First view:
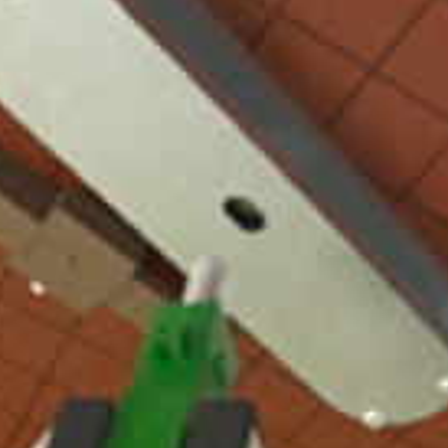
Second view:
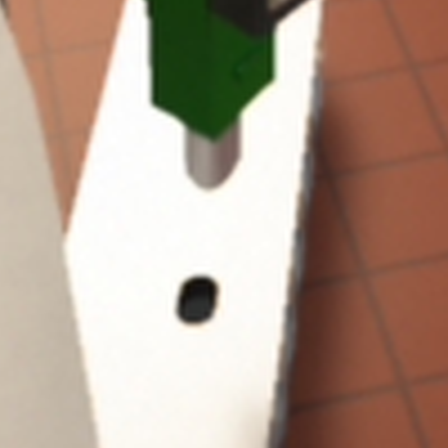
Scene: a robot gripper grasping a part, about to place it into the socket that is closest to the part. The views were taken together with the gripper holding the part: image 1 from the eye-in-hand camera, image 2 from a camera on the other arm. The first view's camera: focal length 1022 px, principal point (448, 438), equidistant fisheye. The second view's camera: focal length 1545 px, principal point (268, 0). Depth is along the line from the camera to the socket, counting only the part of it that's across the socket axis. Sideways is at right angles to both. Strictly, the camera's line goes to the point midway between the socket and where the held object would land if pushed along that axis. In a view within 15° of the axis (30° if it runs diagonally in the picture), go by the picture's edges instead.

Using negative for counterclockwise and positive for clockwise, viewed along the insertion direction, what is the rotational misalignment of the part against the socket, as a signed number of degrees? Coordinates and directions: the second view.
+29.9°
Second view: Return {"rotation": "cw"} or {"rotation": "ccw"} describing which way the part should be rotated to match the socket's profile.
{"rotation": "ccw"}
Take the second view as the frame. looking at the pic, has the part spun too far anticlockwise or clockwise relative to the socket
clockwise
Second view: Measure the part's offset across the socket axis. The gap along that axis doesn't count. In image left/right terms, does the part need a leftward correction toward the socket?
Yes
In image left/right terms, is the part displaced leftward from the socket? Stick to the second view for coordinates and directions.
No
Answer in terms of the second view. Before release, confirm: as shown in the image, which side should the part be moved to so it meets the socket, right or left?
Left
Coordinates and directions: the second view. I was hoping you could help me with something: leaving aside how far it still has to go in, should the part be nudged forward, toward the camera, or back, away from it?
forward
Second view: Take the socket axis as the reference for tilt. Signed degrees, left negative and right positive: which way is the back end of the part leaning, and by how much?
+3.3°
